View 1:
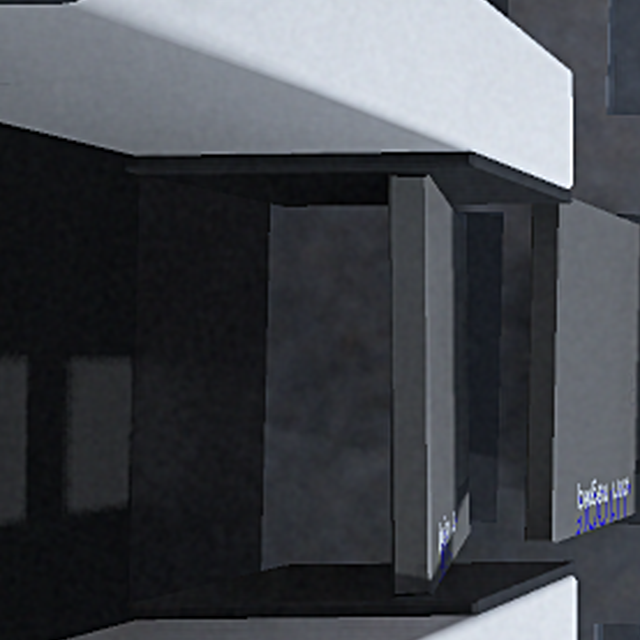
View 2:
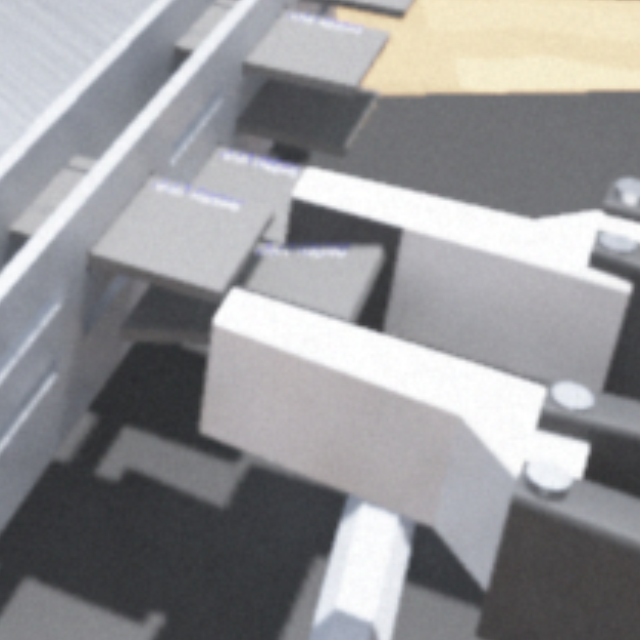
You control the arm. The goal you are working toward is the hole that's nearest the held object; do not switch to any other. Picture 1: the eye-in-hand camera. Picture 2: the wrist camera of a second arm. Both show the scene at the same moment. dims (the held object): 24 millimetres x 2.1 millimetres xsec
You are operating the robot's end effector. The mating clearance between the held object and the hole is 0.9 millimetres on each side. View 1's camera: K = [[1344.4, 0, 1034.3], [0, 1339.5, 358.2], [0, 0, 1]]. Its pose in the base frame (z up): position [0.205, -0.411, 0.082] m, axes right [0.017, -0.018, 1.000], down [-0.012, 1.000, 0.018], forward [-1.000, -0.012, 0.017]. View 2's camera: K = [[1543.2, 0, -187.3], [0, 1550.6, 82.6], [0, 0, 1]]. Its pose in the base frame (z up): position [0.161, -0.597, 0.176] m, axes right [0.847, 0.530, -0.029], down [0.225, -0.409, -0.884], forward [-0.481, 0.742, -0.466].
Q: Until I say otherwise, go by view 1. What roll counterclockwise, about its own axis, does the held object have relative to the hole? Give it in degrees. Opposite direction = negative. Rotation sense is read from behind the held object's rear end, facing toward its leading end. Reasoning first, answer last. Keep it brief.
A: Across its leading end, its midline runs from [452, 230] to [455, 532]
Matched to the hole, that would run from [457, 230] to [450, 532]
So it's rolled about 2° counterclockwise
=> 2
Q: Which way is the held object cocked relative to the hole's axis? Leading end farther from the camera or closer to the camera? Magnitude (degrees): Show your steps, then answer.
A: If it were straight, the held object would be seen about 22° from end-on
It's seen about 4° from end-on
Its rear end leans 22 - 4 = 18° closer to the camera, so its leading end points farther from the camera
=> Farther, 18°
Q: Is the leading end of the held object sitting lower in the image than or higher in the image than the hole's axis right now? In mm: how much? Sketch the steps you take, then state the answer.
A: Leading end at [454, 381], hole at [476, 366]
Gap along the axis ≈ 4.9 mm
Pushed straight in, it lands at [478, 380]
Its miss has a component of 14.4 px down in the image
Scale that way ≈ 12.06 px/mm
Offset = 14.4 / 12.06 = 1.2 mm
=> Lower, 1.2 mm
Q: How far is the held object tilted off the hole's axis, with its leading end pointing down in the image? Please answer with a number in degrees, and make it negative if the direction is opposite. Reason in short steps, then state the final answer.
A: Leading end at [454, 381]
30 mm back along its center line: [413, 384]
If it were straight, that would be at [234, 383]
The difference has a component of 0.6 px down in the image
At about 17.39 px/mm, that's 0.6 / 17.39 = 0.0 mm
Its rear end leans asin(0.0 / 30) = 0° that way
=> 0
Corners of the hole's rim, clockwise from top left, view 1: [456, 211], [503, 212], [496, 522], [449, 521]
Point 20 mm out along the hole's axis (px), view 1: [359, 364]
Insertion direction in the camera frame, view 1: [-0.02, 0.01, 1.00]
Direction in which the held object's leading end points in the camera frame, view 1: [-0.33, 0.01, 0.94]
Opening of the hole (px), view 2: [116, 286]
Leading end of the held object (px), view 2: [149, 290]
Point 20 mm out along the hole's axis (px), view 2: [245, 325]
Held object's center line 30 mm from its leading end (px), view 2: [349, 294]
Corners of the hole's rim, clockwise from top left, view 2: [148, 234], [146, 254], [81, 341], [83, 320]
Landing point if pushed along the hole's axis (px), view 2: [119, 281]
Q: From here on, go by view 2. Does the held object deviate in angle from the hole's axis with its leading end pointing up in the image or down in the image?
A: Down
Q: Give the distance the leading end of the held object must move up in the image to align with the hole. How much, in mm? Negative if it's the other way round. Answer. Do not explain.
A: -0.9
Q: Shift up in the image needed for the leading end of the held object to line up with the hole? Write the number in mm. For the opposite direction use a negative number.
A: -0.9
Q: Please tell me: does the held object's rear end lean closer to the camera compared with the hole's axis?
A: Yes
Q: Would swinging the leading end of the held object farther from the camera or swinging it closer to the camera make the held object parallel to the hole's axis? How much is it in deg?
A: Closer, 11°
